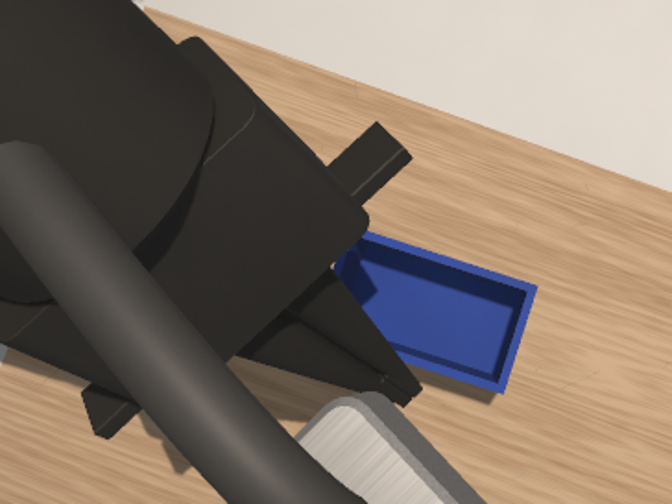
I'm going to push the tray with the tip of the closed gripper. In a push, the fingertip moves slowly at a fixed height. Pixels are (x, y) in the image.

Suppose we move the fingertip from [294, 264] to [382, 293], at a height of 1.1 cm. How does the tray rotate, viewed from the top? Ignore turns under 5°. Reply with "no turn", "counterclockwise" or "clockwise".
no turn

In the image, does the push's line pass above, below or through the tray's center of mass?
Through it

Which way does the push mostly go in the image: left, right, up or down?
right
